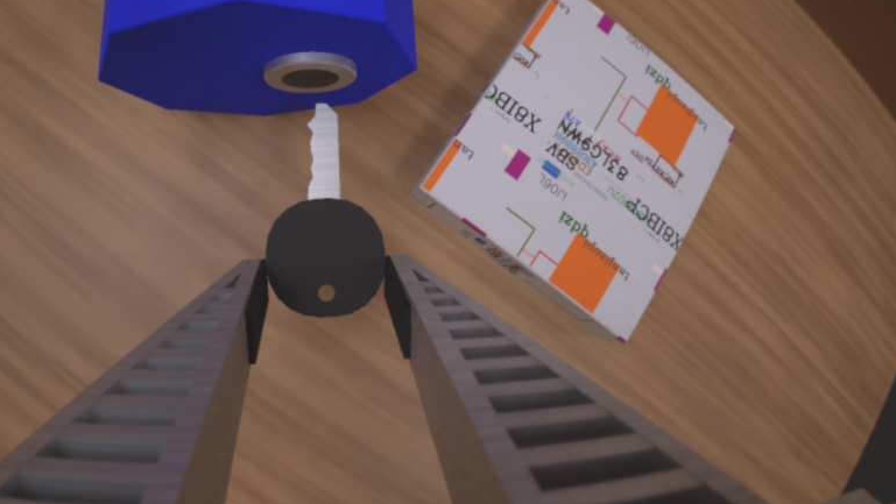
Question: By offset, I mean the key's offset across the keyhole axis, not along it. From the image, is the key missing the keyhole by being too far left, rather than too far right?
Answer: No
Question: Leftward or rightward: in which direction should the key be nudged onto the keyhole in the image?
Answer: Leftward
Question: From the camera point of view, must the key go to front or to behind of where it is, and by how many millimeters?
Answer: To front, 4.4 mm
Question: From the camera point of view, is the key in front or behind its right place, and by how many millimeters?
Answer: Behind, 4.4 mm
